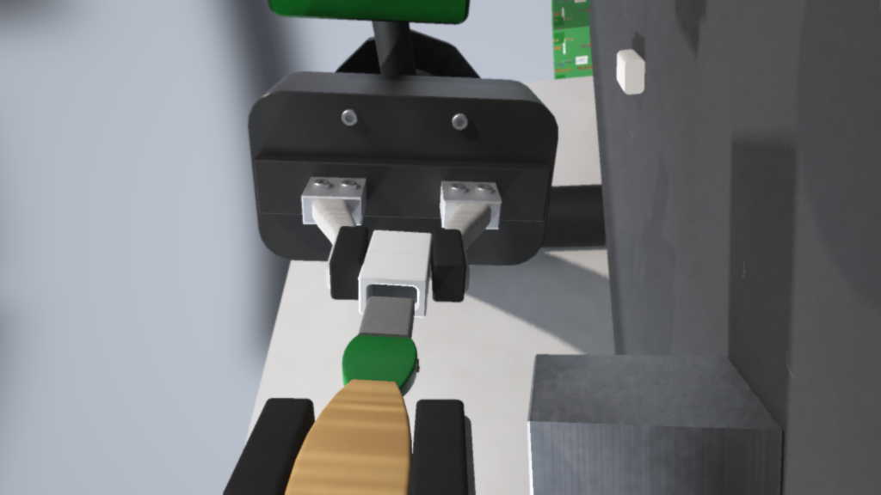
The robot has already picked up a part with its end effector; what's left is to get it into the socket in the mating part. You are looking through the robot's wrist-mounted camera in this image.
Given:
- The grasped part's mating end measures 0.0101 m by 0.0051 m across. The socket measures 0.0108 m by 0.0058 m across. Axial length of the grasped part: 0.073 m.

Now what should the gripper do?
It's lined up and straight, so slide it straight in.

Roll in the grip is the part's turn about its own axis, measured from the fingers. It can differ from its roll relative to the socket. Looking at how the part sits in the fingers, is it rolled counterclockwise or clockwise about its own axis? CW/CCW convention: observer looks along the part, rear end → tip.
clockwise
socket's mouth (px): (392, 297)
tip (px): (391, 306)
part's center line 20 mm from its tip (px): (379, 366)
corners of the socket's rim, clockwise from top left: (367, 284), (417, 287), (416, 310), (368, 307)
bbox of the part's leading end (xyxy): [368, 295, 413, 317]
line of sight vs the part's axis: 33.2 degrees
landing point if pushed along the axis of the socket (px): (393, 297)
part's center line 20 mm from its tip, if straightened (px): (378, 366)
